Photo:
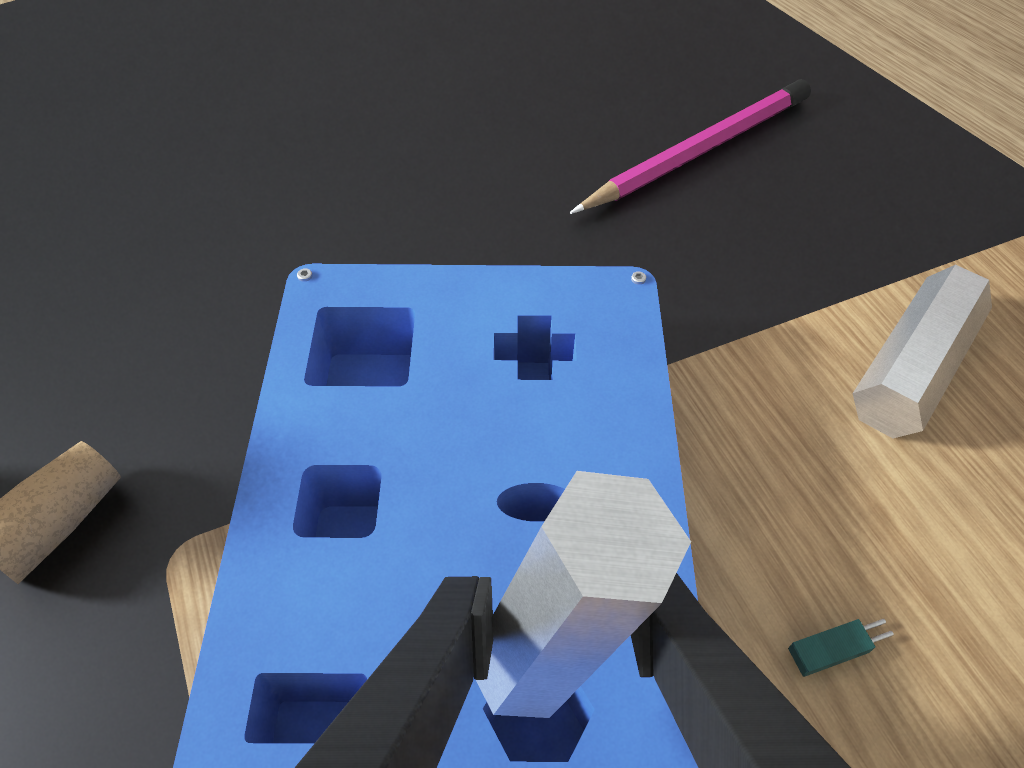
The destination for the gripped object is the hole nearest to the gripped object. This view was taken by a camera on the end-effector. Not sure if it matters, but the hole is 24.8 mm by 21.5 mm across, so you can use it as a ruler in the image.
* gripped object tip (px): [521, 666]
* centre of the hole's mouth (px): [538, 709]
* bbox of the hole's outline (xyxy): [485, 659, 591, 761]
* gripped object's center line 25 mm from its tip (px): [552, 623]
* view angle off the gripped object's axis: 21°
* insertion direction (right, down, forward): [-0.01, 0.59, 0.81]
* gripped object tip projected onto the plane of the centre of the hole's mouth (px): [520, 692]
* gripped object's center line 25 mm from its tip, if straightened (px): [523, 623]
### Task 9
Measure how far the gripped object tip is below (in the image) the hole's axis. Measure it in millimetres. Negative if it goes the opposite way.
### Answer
-3.5
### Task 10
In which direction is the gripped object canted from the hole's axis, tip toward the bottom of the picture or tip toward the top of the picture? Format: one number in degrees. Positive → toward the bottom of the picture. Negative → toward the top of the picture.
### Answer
0
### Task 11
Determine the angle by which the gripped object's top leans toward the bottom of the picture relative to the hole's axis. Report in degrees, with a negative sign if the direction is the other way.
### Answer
0
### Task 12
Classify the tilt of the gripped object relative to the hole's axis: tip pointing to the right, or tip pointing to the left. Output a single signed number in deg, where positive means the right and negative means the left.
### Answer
-12
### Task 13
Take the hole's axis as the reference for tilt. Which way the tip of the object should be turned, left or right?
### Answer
It should be turned to the right.
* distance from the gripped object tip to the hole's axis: 5.3 mm
